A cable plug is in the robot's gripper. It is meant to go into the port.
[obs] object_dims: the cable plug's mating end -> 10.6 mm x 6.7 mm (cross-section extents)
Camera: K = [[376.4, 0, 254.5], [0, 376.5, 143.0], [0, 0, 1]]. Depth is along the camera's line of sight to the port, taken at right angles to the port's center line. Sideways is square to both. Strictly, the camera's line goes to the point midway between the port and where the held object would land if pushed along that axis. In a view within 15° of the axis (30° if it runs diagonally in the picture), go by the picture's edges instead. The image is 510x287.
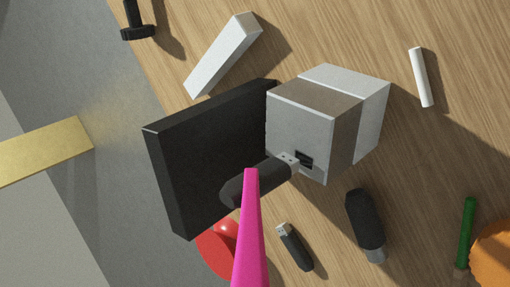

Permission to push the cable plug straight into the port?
No. Swing the cable plug's back end 3 degrees toward the bottom of the picture, pivoting on its leading end. Shift the cable plug 3 mm toward the bottom of the picture and 3 mm to the near side. Then push it straight in.

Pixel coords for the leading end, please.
(291, 160)

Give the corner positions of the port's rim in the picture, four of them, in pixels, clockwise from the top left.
(295, 150), (313, 158), (312, 170), (294, 161)

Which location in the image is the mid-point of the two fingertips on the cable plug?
(251, 183)

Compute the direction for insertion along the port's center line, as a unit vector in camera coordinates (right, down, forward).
[0.68, -0.40, 0.61]

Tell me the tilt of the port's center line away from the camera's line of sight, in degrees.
47 degrees

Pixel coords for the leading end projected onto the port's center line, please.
(298, 163)

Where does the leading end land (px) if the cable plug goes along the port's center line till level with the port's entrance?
(296, 157)

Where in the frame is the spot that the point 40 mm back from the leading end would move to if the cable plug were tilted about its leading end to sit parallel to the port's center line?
(235, 199)
